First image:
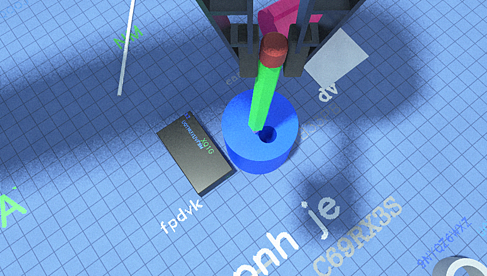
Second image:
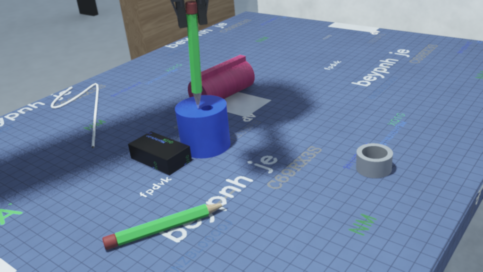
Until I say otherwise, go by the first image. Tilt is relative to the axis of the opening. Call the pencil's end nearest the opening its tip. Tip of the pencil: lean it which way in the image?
Right
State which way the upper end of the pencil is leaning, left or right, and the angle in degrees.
Right, 3.5 degrees
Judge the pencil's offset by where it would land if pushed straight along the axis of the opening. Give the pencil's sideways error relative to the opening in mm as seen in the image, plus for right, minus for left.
-9.1 mm
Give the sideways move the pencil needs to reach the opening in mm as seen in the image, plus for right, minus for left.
+9.1 mm
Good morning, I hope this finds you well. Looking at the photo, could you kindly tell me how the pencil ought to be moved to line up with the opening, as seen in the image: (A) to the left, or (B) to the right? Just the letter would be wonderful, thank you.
B
